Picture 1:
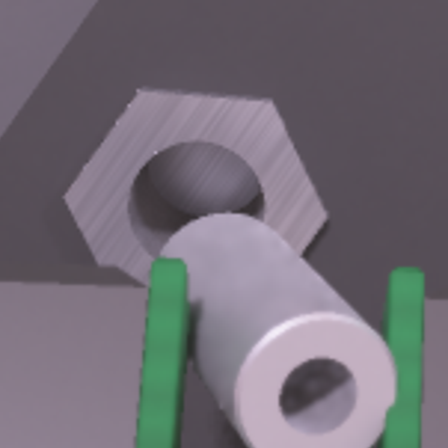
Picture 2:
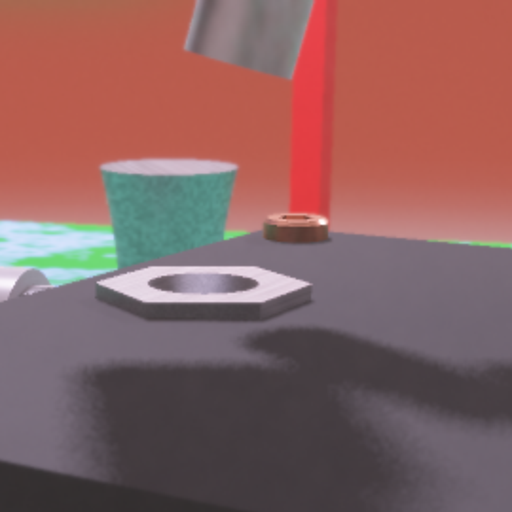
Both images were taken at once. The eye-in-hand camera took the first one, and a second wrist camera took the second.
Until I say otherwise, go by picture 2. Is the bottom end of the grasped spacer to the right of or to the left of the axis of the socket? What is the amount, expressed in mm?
3 mm right
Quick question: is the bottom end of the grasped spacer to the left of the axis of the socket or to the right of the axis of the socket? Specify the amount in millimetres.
3 mm right
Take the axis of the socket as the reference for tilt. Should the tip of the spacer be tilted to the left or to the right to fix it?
The tip should be tilted to the right.
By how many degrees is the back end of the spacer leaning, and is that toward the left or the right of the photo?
15°, toward the right.
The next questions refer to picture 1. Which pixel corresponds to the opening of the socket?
[196, 207]
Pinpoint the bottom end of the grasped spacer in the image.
[222, 282]
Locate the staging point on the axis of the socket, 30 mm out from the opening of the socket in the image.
[166, 330]
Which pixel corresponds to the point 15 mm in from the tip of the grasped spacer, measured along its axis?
[283, 354]
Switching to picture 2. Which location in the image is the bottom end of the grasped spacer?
[237, 64]
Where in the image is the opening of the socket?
[203, 283]
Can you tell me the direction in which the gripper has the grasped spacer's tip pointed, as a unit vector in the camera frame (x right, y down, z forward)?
[-0.26, 0.92, 0.30]
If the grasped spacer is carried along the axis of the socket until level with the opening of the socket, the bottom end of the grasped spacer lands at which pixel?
[234, 284]
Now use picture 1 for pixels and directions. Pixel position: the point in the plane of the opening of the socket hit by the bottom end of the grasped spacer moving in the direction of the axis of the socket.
[234, 215]
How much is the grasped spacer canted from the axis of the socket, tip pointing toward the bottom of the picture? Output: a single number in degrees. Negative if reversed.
-1
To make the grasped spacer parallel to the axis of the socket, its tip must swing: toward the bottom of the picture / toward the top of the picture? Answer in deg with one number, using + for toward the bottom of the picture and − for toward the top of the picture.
1
